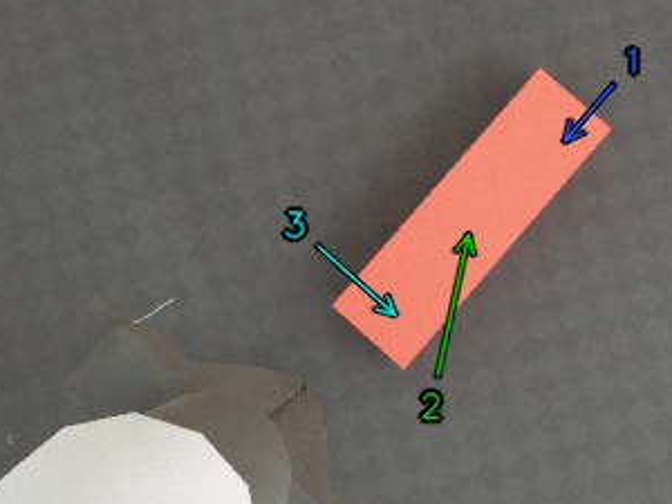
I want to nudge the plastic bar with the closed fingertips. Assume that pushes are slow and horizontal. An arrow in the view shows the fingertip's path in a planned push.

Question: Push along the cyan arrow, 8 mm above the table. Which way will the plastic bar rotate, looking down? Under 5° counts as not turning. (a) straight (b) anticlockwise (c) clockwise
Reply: b
